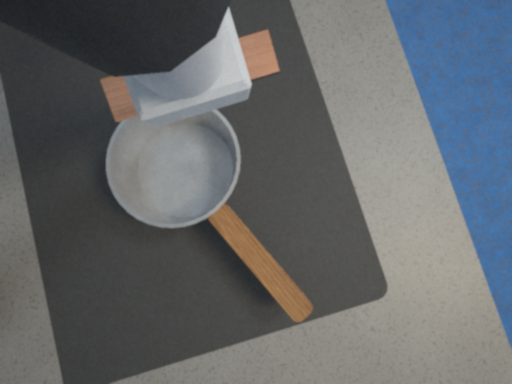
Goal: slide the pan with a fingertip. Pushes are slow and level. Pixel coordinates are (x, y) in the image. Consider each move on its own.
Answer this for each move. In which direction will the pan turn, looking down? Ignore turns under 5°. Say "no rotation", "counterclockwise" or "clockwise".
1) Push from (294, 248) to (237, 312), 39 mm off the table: clockwise
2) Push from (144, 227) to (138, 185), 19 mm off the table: clockwise
